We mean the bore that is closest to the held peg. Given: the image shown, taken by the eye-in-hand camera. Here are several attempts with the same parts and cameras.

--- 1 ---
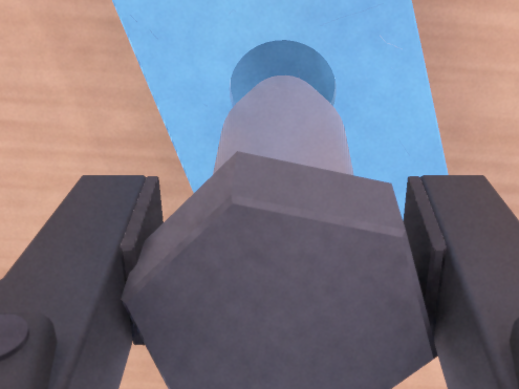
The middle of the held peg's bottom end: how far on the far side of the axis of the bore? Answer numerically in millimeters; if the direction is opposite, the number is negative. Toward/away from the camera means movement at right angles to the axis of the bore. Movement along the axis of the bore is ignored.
0.0
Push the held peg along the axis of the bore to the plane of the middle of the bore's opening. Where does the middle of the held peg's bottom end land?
(283, 91)
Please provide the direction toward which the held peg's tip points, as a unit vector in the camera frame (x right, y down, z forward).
[0.00, -0.45, 0.89]

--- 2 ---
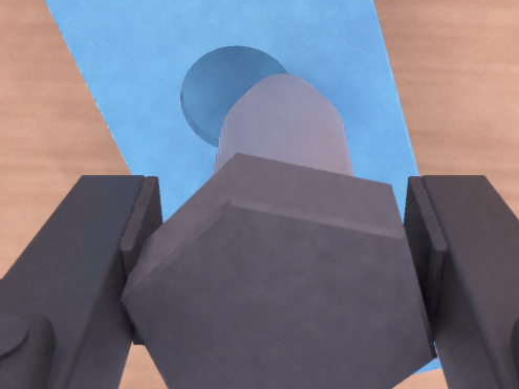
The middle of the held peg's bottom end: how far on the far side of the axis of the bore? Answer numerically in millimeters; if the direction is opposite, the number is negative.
0.9
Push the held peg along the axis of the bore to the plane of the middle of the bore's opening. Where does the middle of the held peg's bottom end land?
(283, 109)
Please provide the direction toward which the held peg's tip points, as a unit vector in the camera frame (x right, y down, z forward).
[0.00, -0.46, 0.89]

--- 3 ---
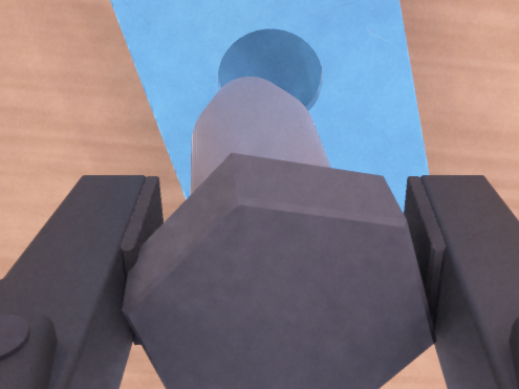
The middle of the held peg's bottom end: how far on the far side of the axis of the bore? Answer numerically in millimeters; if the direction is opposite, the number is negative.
1.2
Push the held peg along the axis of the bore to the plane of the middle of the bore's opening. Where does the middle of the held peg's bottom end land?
(249, 86)
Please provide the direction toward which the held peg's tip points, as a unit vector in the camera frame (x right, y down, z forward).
[-0.12, -0.44, 0.89]

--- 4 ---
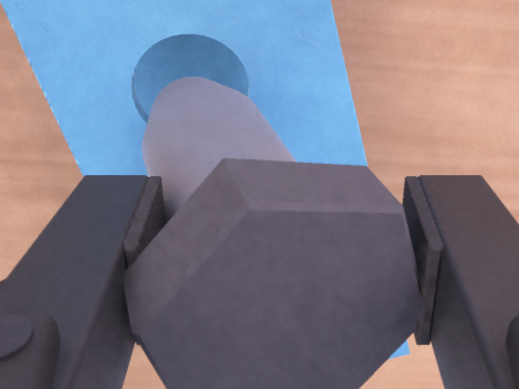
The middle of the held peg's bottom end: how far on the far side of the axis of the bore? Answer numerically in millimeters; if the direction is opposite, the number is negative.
3.4
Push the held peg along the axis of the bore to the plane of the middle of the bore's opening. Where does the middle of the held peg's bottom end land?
(191, 109)
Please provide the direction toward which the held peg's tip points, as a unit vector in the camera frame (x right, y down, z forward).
[-0.32, -0.44, 0.84]

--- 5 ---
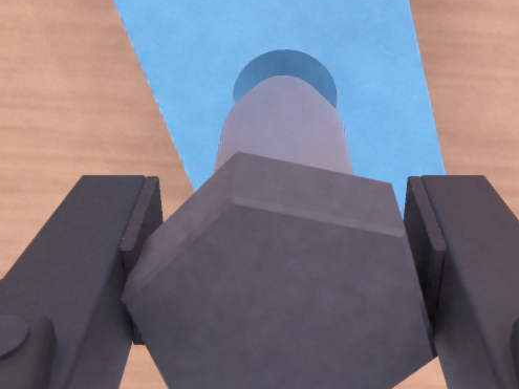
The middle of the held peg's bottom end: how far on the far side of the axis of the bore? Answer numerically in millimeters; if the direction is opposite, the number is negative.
-2.3
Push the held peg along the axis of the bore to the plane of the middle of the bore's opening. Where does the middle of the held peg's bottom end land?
(283, 87)
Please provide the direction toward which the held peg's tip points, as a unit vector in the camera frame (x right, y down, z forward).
[0.00, -0.45, 0.89]

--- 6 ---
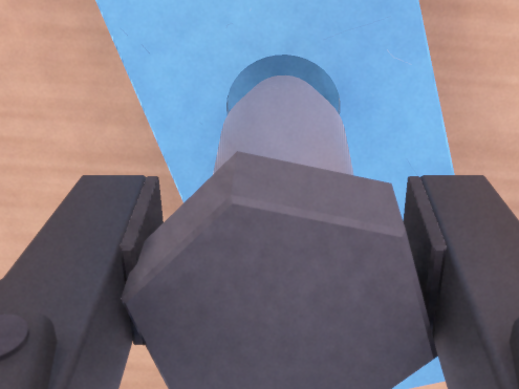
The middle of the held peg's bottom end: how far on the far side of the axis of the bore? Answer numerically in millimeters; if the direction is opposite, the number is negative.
0.0
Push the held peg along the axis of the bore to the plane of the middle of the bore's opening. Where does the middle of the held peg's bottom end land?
(283, 108)
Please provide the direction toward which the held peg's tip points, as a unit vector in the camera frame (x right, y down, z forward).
[0.00, -0.45, 0.89]

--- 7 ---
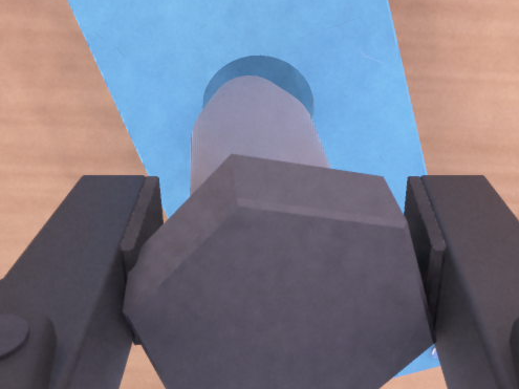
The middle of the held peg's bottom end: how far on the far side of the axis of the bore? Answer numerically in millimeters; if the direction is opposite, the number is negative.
-0.8
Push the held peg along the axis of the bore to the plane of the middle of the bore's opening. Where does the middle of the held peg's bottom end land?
(248, 104)
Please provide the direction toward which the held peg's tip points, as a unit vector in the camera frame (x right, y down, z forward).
[-0.12, -0.45, 0.89]

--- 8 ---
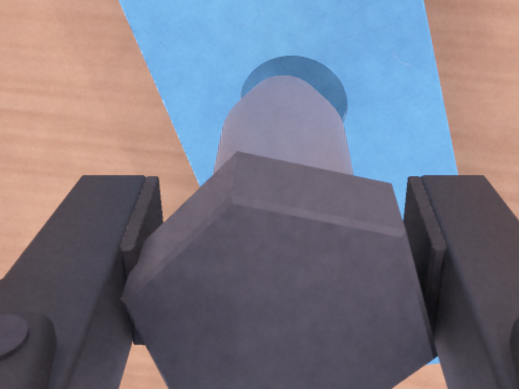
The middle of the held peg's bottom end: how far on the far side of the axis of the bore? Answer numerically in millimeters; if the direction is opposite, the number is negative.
-2.1
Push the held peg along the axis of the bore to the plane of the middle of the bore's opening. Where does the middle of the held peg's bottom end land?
(286, 93)
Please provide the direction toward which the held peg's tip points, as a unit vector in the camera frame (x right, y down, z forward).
[0.00, -0.45, 0.89]
